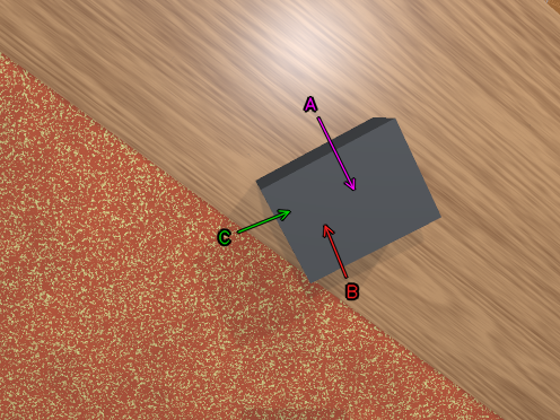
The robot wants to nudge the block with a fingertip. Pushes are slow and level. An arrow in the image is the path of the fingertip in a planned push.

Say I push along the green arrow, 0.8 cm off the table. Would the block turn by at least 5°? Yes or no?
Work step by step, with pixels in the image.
The push goes from (238, 232) to (288, 211).
In the image, it goes mostly right.
The center of mass is at (342, 197). Projected to the push's height, it's at (338, 194).
The push's line passes through the center of mass.
Pushing right, through the center of mass, slides it with almost no turn.
Answer: No
